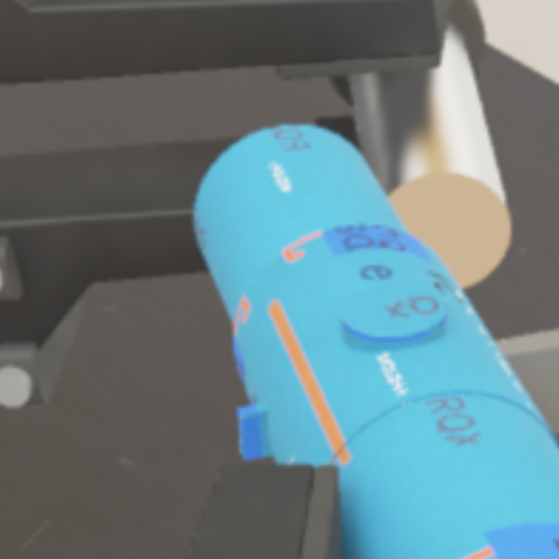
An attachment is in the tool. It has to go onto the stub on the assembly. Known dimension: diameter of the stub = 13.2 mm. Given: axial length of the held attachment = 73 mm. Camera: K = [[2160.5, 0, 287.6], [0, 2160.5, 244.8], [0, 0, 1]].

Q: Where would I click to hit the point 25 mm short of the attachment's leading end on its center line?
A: (353, 339)
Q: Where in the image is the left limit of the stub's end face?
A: (373, 242)
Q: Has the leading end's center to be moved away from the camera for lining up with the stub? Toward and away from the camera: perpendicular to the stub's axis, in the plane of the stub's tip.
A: Yes
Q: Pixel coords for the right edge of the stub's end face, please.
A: (510, 223)
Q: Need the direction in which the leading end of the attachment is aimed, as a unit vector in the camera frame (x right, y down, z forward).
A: [-0.23, -0.45, 0.86]
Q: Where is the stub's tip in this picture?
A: (441, 233)
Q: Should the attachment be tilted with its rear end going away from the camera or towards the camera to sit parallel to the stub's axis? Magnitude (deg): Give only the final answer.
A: 1 deg away
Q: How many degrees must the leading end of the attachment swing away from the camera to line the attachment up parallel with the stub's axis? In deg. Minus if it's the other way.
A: -1
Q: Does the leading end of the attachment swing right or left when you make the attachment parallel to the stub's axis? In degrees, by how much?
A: 11 deg right
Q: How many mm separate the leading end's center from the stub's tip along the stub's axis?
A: 2.5 mm
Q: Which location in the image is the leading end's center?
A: (284, 208)
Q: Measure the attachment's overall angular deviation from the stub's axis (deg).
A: 11
